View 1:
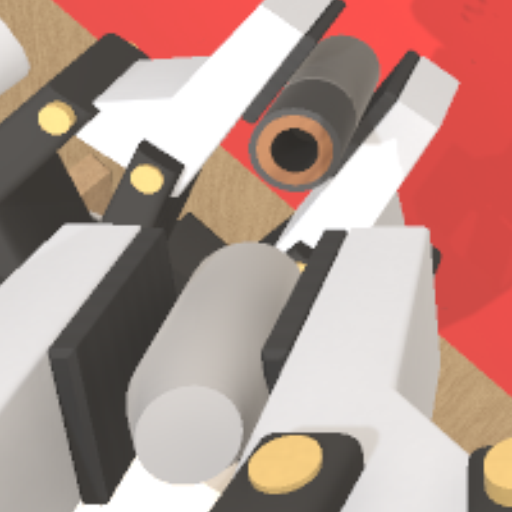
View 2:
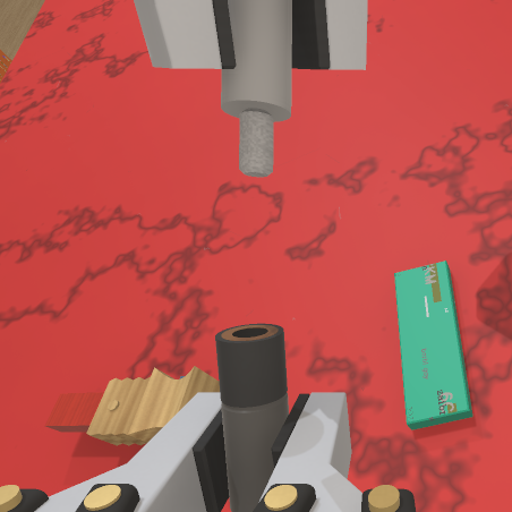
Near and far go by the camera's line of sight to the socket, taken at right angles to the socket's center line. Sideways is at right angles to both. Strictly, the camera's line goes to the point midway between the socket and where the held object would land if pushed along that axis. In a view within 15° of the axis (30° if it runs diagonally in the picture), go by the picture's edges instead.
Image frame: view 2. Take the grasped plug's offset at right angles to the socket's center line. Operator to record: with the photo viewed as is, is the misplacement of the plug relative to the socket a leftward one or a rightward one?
Rightward

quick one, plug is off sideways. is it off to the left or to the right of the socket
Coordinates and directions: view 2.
to the right

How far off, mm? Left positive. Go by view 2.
-2.8 mm

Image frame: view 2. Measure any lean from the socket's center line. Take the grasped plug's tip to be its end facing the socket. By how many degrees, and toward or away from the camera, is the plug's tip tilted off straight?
12 degrees, toward the camera.

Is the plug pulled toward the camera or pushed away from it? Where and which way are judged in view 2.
pulled

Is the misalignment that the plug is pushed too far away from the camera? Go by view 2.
No

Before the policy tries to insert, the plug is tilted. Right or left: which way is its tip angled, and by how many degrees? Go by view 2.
Left, 4 degrees

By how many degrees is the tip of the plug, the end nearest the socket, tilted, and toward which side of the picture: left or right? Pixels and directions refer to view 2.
4° to the left
